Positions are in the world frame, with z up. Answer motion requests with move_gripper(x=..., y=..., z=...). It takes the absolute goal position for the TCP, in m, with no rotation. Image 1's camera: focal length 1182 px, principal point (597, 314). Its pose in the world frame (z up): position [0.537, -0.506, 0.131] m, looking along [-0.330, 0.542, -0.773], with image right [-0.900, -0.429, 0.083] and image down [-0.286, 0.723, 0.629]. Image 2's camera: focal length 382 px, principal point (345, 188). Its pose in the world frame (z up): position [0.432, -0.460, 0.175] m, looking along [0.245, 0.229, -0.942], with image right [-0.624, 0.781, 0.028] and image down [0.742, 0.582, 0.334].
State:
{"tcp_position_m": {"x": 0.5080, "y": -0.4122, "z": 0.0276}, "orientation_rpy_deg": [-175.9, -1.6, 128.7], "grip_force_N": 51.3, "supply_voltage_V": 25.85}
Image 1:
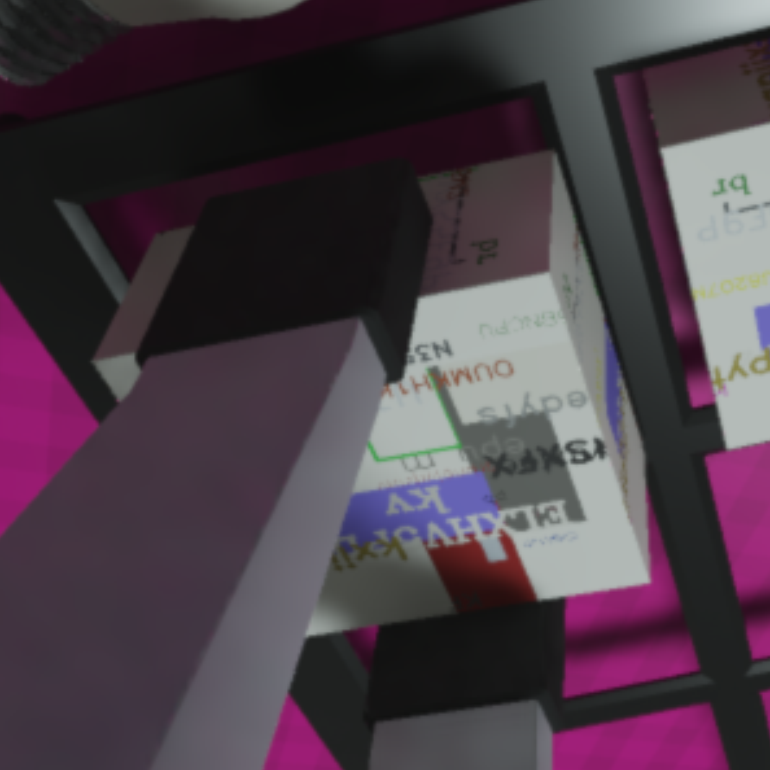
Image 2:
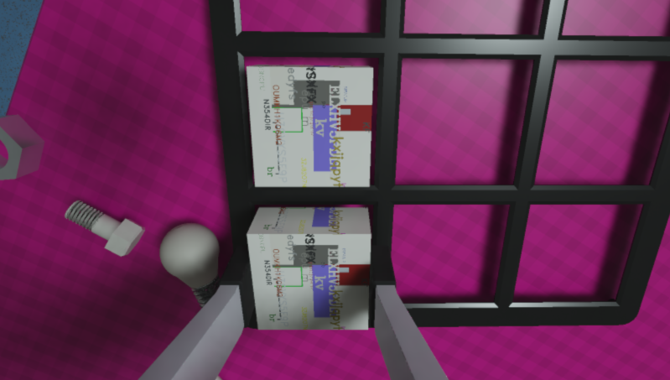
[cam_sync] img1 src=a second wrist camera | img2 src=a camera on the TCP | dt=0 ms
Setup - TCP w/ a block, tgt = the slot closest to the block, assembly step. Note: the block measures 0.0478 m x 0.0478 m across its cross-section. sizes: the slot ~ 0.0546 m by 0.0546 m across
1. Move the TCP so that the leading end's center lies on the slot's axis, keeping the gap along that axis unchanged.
move_gripper(x=0.5122, y=-0.4093, z=0.0276)
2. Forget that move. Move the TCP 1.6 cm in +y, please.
move_gripper(x=0.5080, y=-0.3962, z=0.0276)
